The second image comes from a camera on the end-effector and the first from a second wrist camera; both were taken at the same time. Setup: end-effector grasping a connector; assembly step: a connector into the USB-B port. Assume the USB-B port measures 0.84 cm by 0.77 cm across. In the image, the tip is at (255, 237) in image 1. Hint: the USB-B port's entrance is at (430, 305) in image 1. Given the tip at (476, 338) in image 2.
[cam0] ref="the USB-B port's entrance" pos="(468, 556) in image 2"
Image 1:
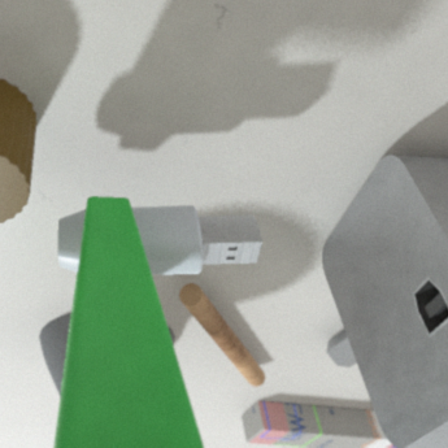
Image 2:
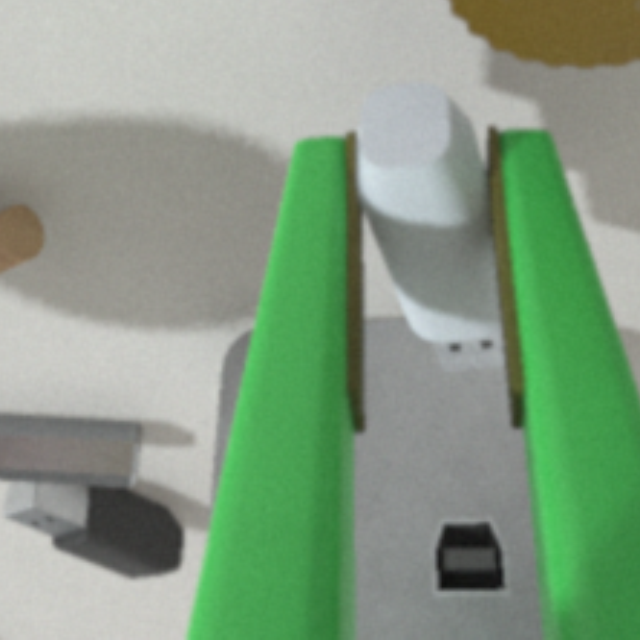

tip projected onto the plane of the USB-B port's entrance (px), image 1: (409, 244)
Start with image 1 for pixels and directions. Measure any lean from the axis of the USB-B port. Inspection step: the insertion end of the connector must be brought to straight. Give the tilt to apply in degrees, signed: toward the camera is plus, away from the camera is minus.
-7°
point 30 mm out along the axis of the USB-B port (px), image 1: (278, 297)
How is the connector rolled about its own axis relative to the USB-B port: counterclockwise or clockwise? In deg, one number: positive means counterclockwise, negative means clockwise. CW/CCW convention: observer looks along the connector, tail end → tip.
0
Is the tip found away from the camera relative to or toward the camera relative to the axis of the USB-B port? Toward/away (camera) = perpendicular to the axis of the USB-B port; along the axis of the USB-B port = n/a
away
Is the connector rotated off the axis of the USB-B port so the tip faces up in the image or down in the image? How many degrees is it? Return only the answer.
up, 4°
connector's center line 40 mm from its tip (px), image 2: (407, 133)
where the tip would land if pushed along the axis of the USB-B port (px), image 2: (482, 456)
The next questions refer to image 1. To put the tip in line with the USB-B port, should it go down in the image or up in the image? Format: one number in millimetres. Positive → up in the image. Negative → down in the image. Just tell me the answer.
-12
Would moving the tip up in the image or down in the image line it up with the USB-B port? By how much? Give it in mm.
down, 12 mm
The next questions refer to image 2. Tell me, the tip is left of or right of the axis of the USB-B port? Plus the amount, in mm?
right, 2 mm
